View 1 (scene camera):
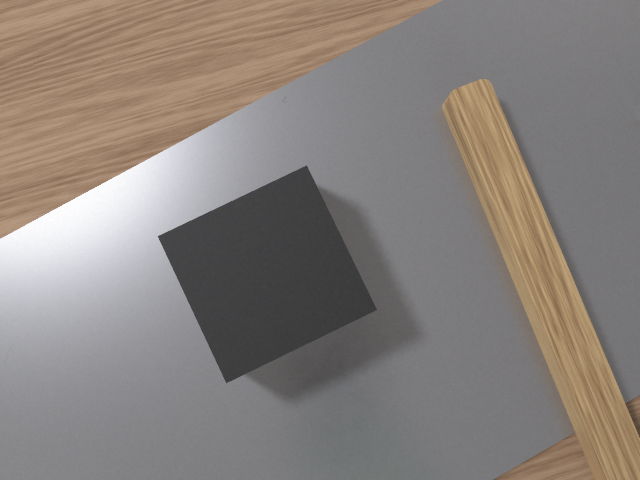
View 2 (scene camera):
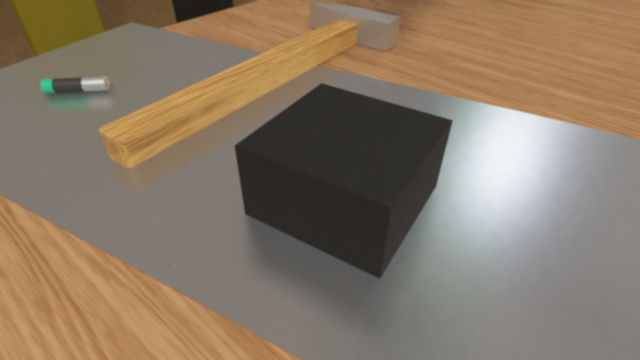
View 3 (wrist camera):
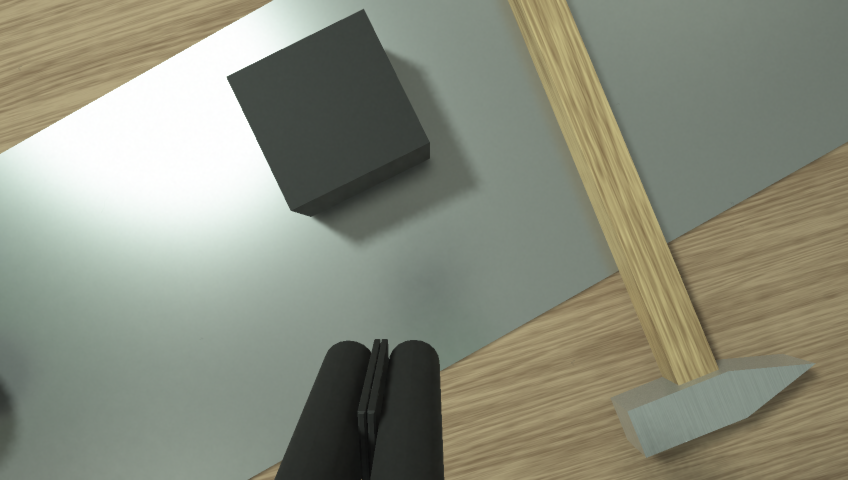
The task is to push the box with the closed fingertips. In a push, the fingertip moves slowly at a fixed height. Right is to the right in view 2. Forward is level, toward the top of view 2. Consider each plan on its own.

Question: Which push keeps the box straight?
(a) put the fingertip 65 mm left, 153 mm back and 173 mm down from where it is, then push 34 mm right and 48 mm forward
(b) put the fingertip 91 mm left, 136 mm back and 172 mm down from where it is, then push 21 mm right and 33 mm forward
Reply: (b)

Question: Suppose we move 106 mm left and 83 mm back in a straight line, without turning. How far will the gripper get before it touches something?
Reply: All the way

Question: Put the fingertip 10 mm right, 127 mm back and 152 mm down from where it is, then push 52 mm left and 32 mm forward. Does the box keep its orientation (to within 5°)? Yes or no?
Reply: Yes

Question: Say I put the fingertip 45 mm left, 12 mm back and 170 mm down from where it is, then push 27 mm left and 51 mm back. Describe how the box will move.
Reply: It slides, and turns counterclockwise by about 20° (seen from above).

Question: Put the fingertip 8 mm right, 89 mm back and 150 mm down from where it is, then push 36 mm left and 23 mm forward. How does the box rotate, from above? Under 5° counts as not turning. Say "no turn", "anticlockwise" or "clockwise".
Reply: anticlockwise

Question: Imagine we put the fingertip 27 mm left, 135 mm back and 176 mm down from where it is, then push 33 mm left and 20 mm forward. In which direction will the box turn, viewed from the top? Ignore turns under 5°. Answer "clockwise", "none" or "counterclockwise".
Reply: clockwise

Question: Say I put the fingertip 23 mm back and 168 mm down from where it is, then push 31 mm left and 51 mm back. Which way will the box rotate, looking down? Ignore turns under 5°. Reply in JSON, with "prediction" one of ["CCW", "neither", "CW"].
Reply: {"prediction": "CW"}

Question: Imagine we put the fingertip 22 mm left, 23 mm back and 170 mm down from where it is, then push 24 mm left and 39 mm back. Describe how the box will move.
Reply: It slides along with almost no turn.
